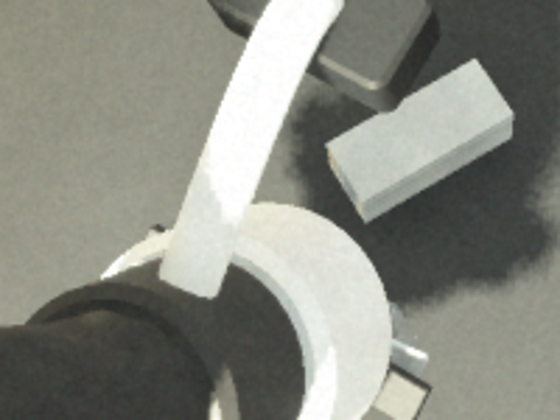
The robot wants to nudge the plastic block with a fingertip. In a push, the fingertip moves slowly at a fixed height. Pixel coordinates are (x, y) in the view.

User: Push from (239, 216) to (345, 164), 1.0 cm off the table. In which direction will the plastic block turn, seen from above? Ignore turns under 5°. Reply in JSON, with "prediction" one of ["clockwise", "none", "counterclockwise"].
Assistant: {"prediction": "none"}
